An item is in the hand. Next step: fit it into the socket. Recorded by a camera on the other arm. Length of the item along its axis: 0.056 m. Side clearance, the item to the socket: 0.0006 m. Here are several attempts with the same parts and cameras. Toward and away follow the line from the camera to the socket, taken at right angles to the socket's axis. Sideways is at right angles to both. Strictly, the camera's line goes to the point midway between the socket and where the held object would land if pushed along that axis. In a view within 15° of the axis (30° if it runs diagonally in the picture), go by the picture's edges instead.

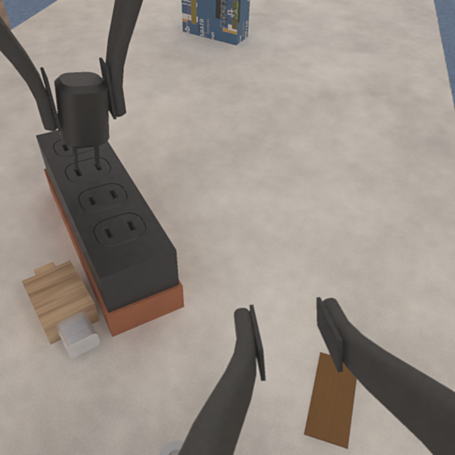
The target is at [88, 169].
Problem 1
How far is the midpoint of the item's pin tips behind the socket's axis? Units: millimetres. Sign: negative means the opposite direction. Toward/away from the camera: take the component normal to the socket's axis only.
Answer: -3.8

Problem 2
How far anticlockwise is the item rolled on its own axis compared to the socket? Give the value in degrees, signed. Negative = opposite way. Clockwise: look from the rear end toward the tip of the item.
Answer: -3

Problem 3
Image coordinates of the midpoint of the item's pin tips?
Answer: [87, 166]

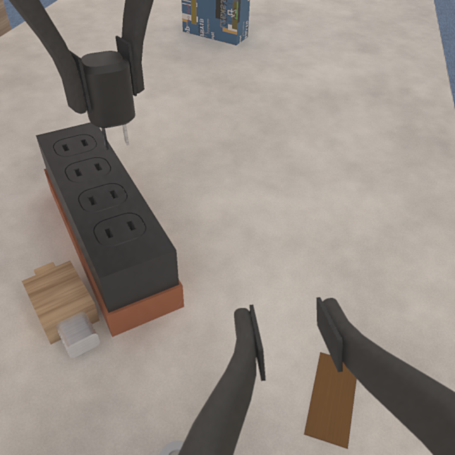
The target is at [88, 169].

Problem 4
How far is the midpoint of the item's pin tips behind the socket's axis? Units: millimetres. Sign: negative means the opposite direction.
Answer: +4.2

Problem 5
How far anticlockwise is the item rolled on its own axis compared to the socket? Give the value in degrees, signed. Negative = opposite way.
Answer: -6

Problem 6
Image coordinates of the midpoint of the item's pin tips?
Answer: [116, 145]

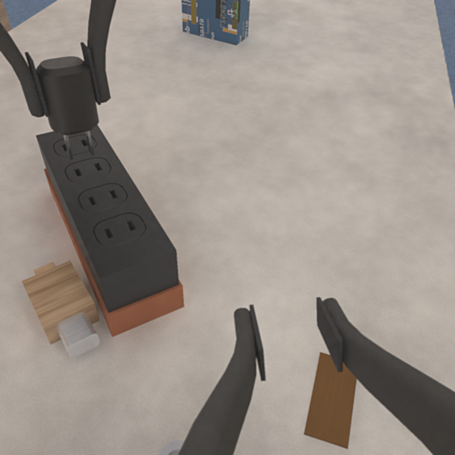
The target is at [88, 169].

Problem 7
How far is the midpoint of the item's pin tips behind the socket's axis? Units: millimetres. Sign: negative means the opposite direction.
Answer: -0.7

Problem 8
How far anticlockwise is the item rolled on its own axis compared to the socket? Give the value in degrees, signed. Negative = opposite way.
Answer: 0

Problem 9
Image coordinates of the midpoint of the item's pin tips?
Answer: [81, 155]

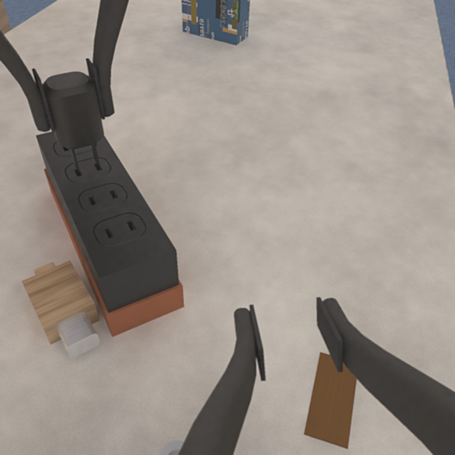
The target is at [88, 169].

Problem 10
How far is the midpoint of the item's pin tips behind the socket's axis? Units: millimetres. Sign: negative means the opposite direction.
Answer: 0.0

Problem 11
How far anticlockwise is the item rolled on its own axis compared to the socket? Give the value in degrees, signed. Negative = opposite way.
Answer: 0

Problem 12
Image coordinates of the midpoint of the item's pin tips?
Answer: [86, 164]
